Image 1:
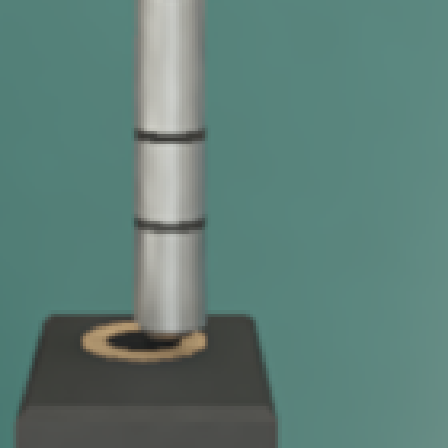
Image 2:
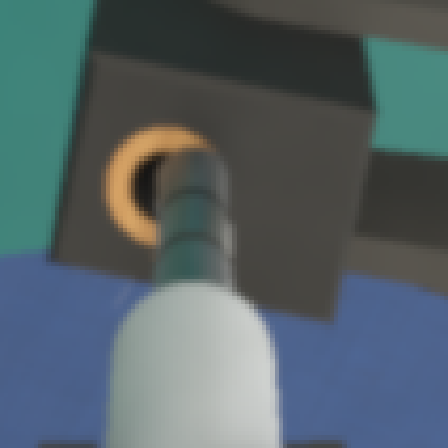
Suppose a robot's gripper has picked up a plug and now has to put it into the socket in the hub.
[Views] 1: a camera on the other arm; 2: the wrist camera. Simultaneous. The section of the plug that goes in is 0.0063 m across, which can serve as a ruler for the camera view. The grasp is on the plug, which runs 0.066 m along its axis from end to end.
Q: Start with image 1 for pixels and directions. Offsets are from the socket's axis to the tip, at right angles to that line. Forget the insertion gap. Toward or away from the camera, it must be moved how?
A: Away from the camera

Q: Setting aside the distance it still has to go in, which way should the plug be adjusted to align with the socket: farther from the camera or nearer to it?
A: Farther

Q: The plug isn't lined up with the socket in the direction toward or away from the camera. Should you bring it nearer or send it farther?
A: Farther

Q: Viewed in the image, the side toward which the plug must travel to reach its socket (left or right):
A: Left

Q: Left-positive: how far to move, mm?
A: 2.3 mm

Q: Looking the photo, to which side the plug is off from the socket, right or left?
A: Right
